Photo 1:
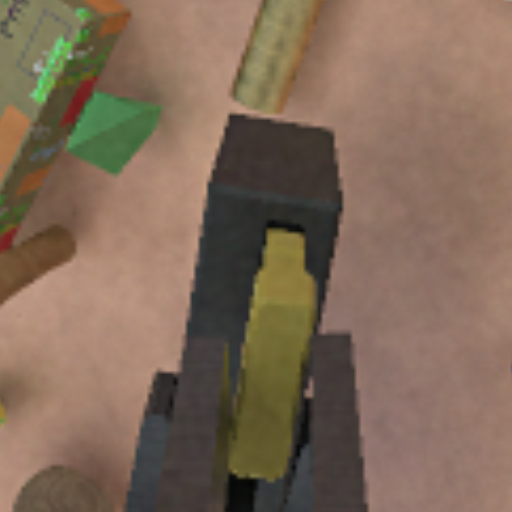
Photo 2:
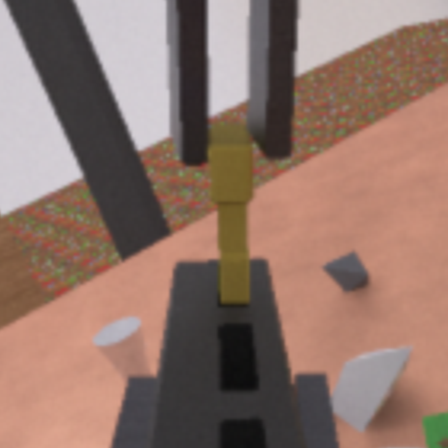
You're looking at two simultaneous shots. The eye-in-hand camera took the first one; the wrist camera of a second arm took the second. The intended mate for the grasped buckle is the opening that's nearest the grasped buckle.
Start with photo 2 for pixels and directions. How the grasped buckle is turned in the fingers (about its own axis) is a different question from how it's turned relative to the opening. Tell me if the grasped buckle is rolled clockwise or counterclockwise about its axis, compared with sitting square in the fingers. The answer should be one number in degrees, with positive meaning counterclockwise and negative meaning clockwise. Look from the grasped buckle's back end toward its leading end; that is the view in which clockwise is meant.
-10.6

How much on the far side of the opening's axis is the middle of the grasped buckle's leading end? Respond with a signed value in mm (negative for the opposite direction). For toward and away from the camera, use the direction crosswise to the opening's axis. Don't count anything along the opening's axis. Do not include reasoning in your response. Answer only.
0.0
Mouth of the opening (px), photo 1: x=274, y=290
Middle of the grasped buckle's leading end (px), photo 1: x=275, y=292
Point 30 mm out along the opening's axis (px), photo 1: x=270, y=358
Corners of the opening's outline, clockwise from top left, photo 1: x=266, y=219, x=305, y=225, x=281, y=359, x=243, y=353
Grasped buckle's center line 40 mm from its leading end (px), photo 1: x=270, y=387
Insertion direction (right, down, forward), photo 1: [-0.03, -0.26, 0.96]
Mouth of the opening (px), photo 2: x=232, y=283
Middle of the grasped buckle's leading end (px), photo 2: x=233, y=282
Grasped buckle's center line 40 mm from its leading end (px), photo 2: x=229, y=140
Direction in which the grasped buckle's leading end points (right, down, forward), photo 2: [0.02, 0.95, 0.31]
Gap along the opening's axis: 0.6 mm
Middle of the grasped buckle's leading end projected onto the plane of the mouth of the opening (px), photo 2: x=233, y=283
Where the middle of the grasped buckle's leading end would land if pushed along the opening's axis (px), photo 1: x=275, y=291
